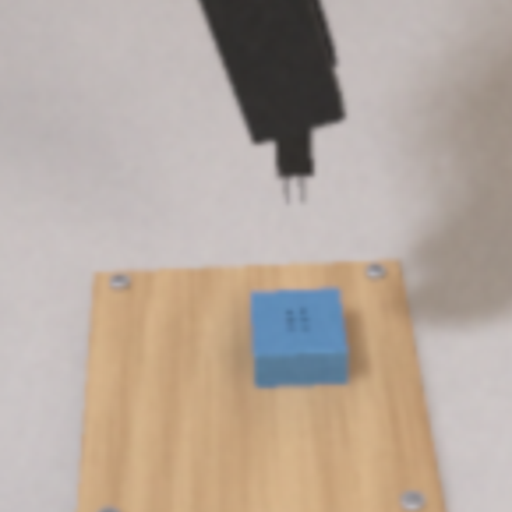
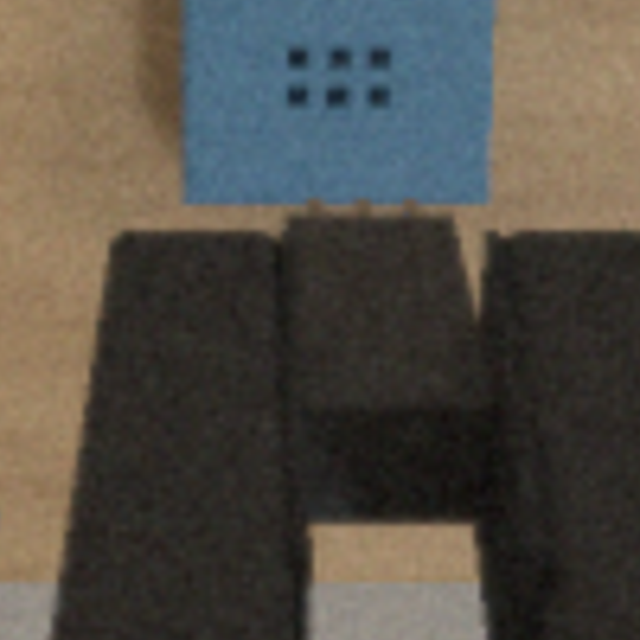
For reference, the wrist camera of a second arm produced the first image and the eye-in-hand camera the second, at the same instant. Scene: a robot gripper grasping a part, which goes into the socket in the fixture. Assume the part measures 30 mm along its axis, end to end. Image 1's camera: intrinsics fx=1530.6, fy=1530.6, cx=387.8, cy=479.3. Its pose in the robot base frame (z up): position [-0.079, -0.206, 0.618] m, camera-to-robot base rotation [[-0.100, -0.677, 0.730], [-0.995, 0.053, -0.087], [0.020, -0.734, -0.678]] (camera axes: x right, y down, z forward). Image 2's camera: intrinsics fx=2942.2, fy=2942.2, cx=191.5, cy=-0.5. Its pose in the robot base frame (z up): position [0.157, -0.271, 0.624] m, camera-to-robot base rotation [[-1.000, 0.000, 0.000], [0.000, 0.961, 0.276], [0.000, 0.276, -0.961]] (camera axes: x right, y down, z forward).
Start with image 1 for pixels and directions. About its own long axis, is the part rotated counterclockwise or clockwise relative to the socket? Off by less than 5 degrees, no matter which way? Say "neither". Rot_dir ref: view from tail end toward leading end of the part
neither
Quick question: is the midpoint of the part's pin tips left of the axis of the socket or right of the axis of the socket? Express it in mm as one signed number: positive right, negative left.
0
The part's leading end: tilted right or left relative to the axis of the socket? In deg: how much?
0.0 degrees
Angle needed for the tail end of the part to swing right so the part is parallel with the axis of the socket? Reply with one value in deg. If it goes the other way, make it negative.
0.0
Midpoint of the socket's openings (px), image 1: (297, 319)
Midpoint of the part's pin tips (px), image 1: (294, 194)
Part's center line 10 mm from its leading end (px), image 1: (293, 142)
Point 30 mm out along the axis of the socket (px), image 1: (294, 177)
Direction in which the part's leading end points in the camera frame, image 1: [-0.02, 0.73, 0.68]
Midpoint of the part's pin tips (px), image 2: (361, 227)
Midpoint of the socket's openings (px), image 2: (338, 78)
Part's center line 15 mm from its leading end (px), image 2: (378, 335)
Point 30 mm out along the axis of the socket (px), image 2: (365, 250)
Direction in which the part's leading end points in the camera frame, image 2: [0.00, -0.28, 0.96]
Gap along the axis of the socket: 27 mm
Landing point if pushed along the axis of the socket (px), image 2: (338, 78)
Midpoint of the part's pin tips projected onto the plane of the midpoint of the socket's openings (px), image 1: (297, 319)
